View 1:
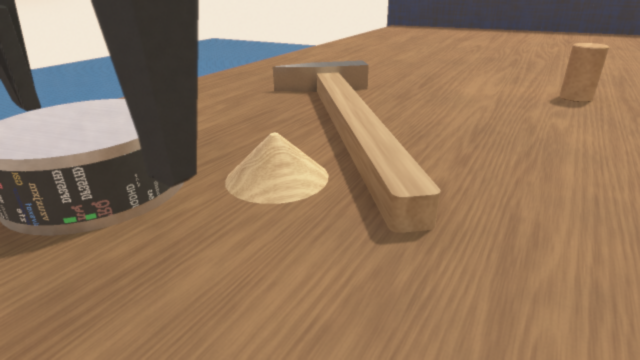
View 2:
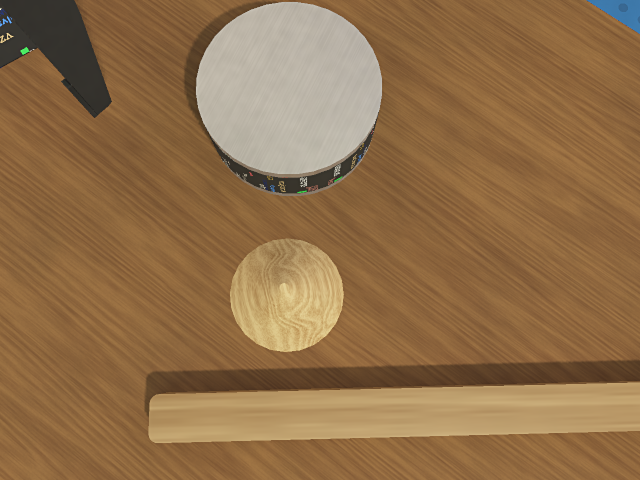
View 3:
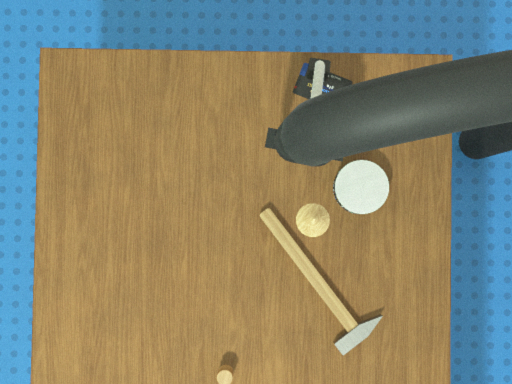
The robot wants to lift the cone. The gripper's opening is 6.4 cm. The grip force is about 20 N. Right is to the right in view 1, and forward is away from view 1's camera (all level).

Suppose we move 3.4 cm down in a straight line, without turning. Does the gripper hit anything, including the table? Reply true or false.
false
